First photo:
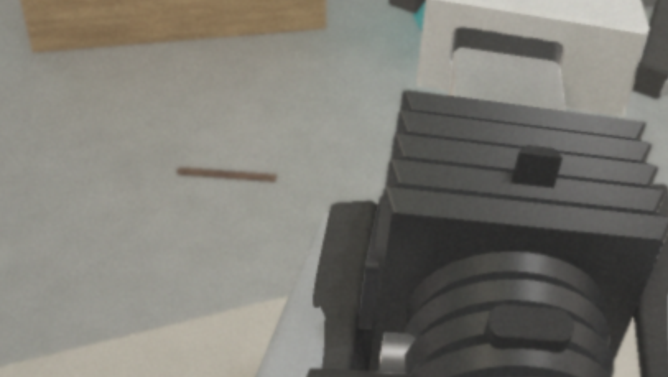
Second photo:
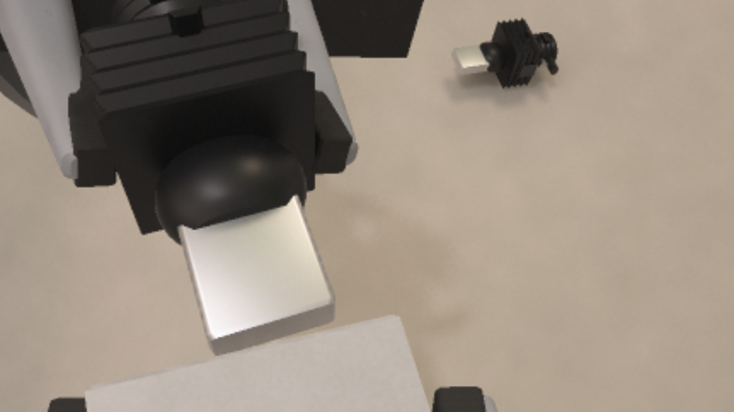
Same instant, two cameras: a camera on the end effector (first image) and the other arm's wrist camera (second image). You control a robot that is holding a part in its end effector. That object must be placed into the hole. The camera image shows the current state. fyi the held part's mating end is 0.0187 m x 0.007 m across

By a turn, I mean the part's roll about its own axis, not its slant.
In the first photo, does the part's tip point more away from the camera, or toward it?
Away

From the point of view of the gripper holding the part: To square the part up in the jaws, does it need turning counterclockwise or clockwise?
Counterclockwise
